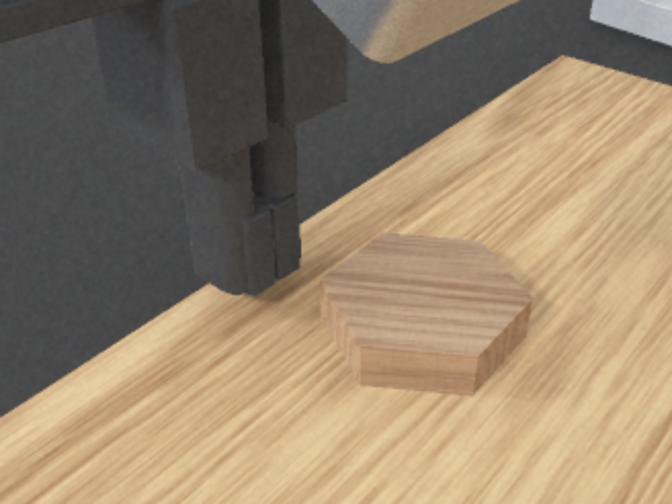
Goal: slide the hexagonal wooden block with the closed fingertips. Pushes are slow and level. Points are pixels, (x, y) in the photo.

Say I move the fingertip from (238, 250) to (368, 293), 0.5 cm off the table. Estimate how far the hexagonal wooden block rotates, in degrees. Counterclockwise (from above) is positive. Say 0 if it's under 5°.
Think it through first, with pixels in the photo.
In the photo, it goes mostly right.
The center of mass is at (424, 308). Projected to the push's height, it's at (423, 314).
The push's line passes through the center of mass.
Pushing right, through the center of mass, slides it with almost no turn.
Answer: 0
